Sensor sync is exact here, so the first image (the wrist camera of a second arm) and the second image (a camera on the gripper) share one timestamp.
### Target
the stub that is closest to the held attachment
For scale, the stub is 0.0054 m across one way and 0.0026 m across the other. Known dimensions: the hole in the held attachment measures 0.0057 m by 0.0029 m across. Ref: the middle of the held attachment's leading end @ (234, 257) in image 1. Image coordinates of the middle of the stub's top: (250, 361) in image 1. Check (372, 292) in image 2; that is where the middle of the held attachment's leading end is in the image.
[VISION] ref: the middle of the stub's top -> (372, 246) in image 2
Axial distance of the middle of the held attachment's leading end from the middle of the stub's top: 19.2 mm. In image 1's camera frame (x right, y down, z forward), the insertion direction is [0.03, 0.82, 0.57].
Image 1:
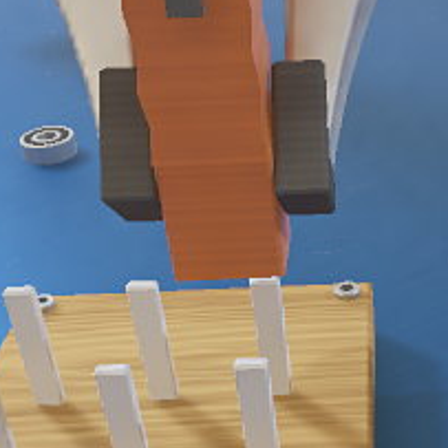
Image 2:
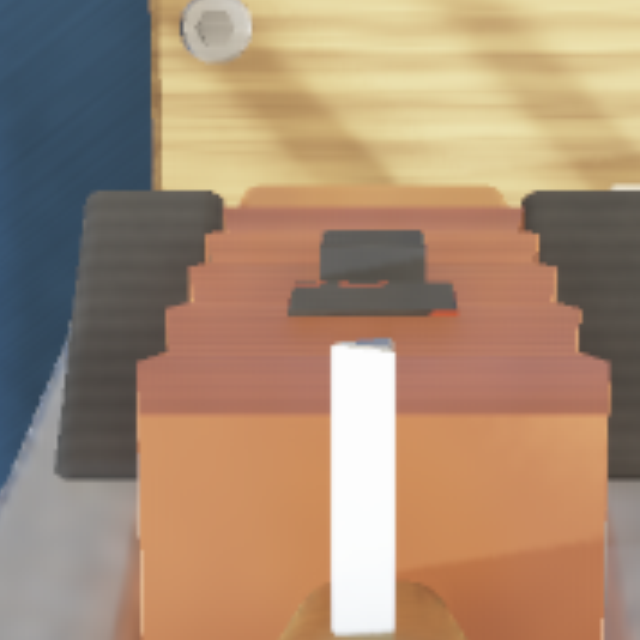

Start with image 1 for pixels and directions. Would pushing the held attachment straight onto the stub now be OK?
Yes. It's lined up and straight, so push it straight on.

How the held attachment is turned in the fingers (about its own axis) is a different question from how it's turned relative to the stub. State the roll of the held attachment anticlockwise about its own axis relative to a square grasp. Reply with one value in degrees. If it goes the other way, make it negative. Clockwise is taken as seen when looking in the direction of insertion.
0

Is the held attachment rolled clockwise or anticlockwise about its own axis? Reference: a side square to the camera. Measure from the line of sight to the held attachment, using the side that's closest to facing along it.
Clockwise
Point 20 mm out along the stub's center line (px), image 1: (234, 252)
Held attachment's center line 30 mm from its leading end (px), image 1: (205, 61)
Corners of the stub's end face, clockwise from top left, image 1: (237, 359), (263, 358), (263, 363), (236, 364)
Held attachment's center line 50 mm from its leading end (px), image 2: (372, 515)
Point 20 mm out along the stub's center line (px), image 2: (372, 295)
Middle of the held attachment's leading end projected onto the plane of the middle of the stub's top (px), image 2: (372, 246)
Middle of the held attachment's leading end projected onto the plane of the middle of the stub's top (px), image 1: (250, 361)
